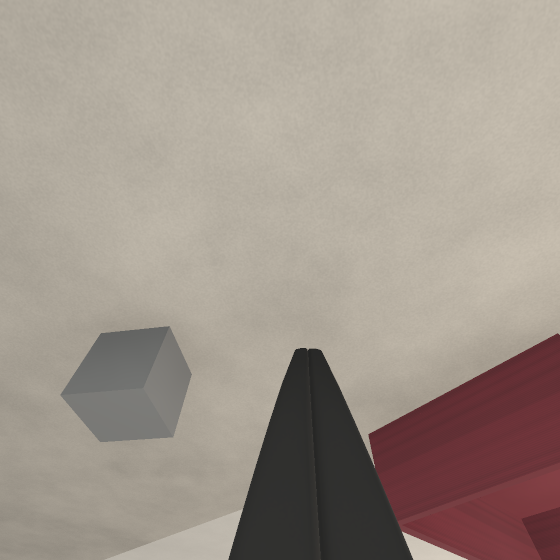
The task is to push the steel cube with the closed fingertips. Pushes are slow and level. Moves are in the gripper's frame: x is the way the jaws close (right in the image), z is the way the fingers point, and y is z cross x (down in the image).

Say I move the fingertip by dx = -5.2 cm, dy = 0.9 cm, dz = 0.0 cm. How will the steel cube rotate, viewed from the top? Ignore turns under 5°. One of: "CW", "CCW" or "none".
none
